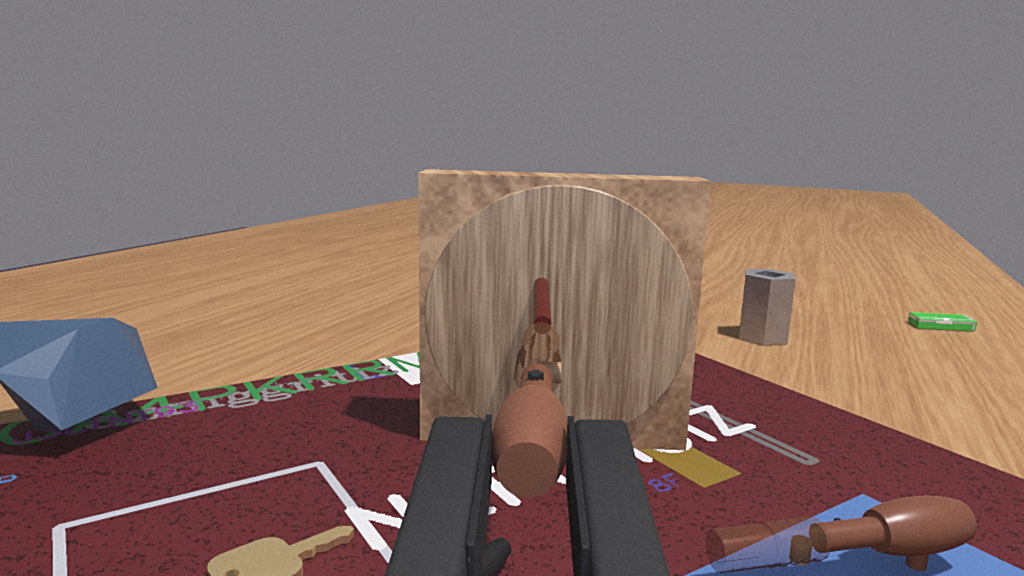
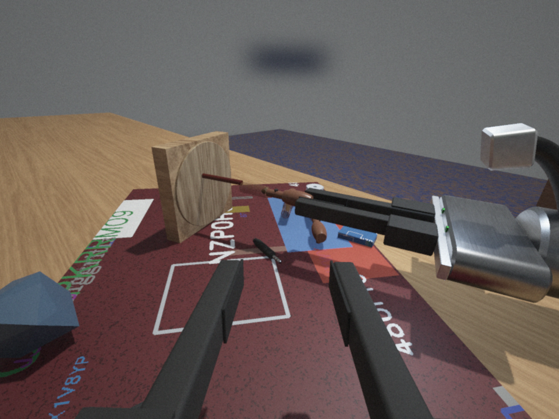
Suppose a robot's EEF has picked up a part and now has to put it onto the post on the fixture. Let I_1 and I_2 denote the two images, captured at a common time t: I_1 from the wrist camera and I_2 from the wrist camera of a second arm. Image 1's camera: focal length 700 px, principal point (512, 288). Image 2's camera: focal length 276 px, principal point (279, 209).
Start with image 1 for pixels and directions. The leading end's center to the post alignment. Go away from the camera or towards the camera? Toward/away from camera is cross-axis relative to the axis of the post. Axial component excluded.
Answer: towards
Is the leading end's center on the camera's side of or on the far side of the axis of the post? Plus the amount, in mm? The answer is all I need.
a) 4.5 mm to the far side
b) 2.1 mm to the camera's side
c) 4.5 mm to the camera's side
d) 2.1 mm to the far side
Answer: a
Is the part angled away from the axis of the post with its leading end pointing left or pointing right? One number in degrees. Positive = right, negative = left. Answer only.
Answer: +2
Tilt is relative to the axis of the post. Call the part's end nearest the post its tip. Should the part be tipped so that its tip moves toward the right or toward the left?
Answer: Its tip should move toward the left.
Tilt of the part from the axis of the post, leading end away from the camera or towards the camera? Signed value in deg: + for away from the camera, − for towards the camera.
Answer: 0
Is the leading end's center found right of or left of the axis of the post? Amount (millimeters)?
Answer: 0.4 mm left
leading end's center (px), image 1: (541, 340)
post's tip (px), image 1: (542, 325)
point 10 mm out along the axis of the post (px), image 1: (542, 335)
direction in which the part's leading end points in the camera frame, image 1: [0.07, -0.24, 0.97]
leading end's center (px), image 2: (242, 187)
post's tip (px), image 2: (241, 182)
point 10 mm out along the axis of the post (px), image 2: (250, 184)
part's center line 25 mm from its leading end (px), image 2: (262, 191)
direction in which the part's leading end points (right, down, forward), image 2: [-0.89, -0.21, 0.39]
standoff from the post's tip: 0.3 mm
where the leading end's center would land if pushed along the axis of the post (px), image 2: (241, 186)
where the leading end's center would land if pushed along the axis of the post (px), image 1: (541, 339)
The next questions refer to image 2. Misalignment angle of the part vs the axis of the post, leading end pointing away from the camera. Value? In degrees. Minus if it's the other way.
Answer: +2
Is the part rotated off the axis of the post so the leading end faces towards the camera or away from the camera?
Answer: away
